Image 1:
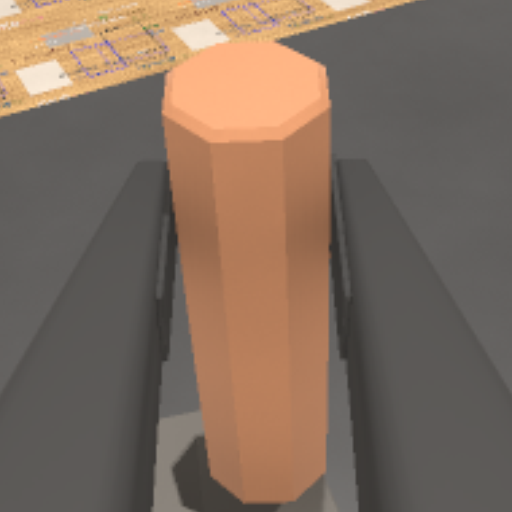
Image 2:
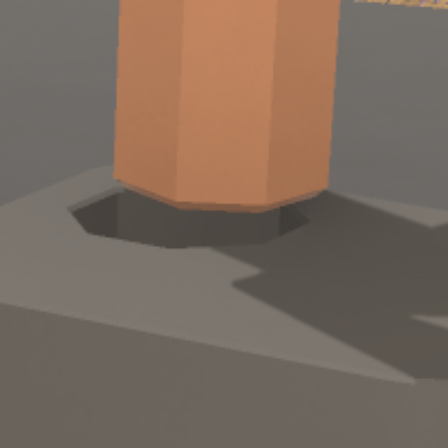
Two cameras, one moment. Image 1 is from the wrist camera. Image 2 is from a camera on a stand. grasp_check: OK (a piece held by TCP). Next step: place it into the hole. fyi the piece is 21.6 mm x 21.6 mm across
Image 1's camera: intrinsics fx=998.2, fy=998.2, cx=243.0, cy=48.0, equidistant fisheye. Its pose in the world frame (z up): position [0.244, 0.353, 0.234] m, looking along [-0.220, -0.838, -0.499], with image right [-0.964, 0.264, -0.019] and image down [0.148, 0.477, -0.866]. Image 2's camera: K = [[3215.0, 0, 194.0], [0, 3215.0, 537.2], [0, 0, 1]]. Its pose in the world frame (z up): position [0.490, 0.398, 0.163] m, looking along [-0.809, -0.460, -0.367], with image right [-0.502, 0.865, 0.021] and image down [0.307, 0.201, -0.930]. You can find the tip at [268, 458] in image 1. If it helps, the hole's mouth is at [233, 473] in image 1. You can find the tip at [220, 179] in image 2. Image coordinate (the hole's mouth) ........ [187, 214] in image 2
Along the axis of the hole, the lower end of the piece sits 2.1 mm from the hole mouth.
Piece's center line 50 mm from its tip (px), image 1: [257, 284]
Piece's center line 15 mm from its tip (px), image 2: [227, 37]
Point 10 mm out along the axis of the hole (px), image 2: [189, 117]
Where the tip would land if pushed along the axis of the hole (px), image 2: [219, 198]
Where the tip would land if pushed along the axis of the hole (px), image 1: [268, 464]
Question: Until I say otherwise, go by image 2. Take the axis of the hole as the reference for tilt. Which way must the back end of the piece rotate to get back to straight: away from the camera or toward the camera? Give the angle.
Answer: Away from the camera, 4°
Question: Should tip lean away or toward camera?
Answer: toward
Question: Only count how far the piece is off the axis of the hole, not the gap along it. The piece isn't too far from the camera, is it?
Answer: Yes, it is.
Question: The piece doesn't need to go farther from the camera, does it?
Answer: No, it doesn't.
